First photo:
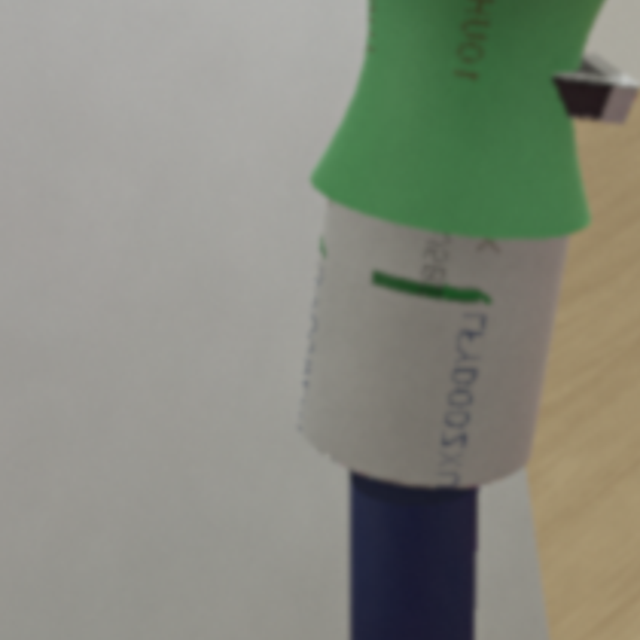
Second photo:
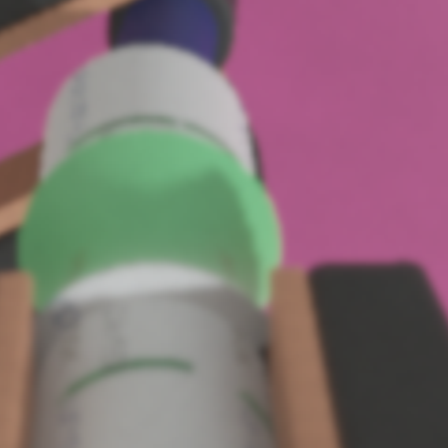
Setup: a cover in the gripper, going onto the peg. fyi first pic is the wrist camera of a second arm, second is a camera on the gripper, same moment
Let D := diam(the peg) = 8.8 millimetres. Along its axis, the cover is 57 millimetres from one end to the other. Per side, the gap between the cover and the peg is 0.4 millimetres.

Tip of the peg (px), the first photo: [414, 473]
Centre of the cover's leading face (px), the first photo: [414, 434]
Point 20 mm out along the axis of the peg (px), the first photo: [417, 187]
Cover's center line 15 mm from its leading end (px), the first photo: [447, 218]
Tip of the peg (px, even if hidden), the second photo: [149, 125]
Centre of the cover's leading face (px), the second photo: [146, 138]
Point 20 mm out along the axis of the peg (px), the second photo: [126, 231]
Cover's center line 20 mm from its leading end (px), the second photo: [149, 277]
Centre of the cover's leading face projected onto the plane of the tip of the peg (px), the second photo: [149, 125]
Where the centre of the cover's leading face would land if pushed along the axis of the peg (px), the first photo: [413, 473]
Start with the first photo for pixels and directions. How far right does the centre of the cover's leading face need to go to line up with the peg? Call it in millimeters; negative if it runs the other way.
0
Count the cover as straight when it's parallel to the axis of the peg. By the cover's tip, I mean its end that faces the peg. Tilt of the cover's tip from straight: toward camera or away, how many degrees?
Toward, 2°
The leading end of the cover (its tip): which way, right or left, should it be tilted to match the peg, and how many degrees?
Right, 8°
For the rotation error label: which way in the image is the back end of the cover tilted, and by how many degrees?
Right, 8°
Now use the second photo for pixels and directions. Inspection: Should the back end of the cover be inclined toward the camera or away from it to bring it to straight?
The back end should be inclined 5° toward the camera.
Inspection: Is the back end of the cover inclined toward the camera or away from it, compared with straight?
The back end is inclined 5° away from the camera.
